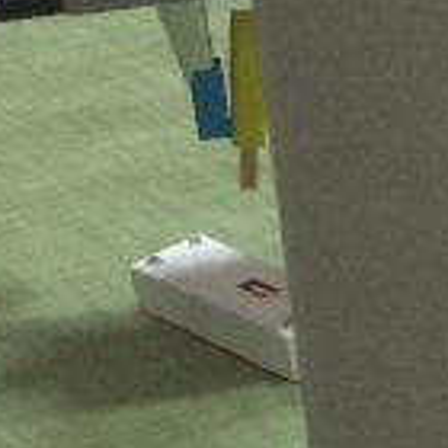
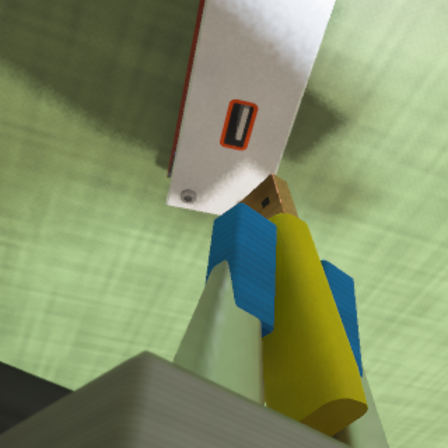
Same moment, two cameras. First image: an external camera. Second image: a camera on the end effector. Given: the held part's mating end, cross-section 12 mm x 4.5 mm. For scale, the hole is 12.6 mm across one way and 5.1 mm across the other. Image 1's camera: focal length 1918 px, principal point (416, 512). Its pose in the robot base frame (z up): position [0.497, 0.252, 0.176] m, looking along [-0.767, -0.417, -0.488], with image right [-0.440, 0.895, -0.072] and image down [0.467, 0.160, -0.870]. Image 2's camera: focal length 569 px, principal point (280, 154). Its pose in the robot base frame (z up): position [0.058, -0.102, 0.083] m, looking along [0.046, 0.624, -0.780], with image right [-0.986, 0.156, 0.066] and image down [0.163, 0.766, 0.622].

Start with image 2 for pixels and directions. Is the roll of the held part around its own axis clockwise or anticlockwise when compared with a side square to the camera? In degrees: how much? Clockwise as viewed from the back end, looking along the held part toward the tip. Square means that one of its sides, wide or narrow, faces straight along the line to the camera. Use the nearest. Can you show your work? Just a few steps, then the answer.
Across its tip, its midline runs from (238, 213) to (279, 176)
Square to the camera, that would run from (229, 203) to (287, 187)
So it's rolled about 35° anticlockwise
Answer: Anticlockwise, 35°
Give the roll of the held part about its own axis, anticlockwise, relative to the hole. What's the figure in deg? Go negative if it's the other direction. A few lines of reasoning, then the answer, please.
Across its tip, its midline runs from (238, 213) to (279, 176)
Matched to the hole, that would run from (251, 217) to (265, 172)
So it's rolled about 30° clockwise
Answer: -30
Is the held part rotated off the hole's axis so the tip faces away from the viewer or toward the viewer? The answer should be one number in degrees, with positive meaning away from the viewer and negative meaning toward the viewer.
-1
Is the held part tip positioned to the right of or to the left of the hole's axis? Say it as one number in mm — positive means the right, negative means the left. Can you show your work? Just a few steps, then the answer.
Tip at (258, 195), hole at (238, 125)
Gap along the axis ≈ 28.2 mm
Pushed straight in, it lands at (262, 117)
Its miss has a component of 23.6 px to the right
Scale that way ≈ 4.15 px/mm
Offset = 23.6 / 4.15 = 5.7 mm
Answer: 5.7
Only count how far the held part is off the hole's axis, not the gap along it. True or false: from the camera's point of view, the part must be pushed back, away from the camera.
True
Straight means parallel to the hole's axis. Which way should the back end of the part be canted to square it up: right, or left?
It should be canted left.
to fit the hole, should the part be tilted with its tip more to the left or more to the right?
right
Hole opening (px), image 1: (258, 288)
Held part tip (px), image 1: (247, 186)
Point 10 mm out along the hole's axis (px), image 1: (252, 256)
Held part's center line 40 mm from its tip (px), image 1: (247, 38)
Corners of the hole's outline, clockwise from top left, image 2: (233, 102), (254, 106), (243, 147), (223, 143)
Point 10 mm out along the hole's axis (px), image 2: (235, 150)
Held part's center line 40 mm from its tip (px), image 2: (309, 379)
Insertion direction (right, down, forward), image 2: [0.01, -0.61, 0.79]
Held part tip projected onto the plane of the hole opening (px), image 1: (265, 278)
